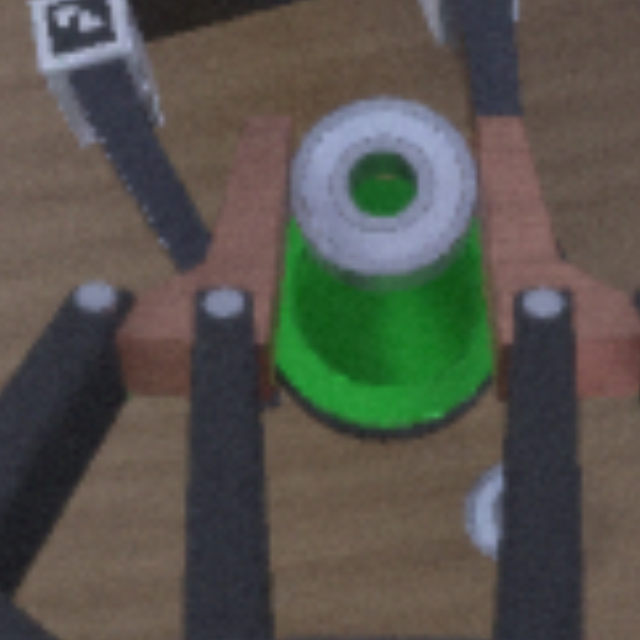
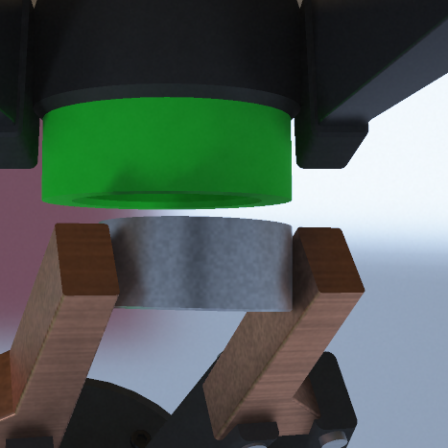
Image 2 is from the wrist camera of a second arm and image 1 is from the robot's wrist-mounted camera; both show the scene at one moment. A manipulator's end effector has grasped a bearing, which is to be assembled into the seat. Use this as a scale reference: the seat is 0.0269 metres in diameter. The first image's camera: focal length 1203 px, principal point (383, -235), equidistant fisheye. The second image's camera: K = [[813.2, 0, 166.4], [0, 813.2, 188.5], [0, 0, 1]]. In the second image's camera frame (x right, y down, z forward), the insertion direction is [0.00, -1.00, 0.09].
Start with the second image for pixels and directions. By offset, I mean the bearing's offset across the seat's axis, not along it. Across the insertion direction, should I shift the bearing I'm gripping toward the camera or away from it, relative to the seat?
I should shift it away from the camera.
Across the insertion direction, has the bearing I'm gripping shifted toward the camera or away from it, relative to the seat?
It has shifted toward the camera.
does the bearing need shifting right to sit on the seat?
no
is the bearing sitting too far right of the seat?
yes
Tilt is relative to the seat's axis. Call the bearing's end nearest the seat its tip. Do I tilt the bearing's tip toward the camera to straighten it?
Yes.
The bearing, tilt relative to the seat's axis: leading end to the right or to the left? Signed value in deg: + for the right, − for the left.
1.2
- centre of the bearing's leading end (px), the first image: (385, 206)
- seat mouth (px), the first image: (386, 297)
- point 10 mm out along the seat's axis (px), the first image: (387, 284)
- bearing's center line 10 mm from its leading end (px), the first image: (383, 186)
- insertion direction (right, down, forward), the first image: [0.00, 0.58, 0.81]
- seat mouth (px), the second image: (166, 201)
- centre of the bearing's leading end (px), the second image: (194, 226)
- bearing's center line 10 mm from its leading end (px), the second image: (193, 300)
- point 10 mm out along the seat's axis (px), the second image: (166, 267)
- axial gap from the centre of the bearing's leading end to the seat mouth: 4.3 mm
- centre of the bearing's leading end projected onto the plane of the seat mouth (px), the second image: (194, 194)
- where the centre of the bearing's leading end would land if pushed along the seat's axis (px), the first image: (385, 213)
